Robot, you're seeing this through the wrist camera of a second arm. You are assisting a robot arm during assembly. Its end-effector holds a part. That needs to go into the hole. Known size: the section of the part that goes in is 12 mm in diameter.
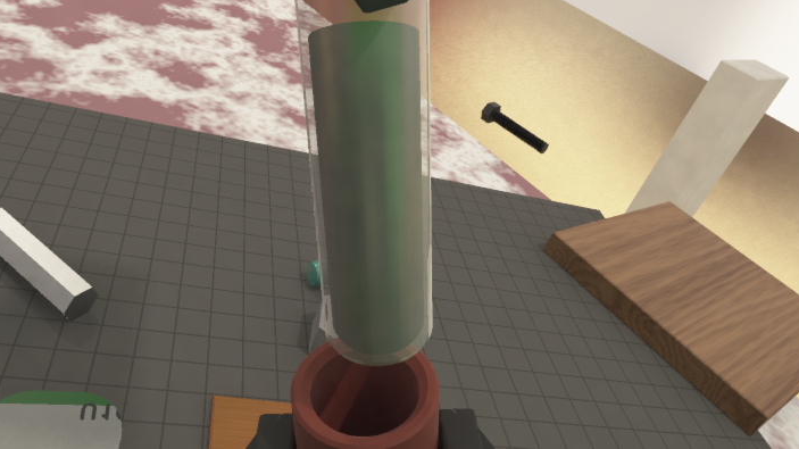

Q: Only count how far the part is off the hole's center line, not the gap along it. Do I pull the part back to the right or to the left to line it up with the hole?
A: left
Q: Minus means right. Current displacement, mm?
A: -1.9 mm
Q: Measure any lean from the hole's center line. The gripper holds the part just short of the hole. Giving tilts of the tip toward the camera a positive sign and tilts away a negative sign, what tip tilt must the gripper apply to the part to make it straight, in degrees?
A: -5°
